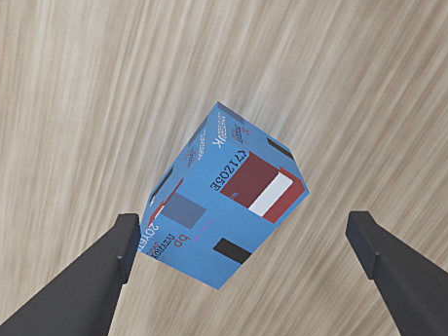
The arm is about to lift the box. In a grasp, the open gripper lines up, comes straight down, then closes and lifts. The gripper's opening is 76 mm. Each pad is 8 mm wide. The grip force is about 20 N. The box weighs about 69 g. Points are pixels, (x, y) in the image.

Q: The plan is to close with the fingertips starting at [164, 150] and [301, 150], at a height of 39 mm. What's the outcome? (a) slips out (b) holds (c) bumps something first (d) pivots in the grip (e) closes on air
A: a
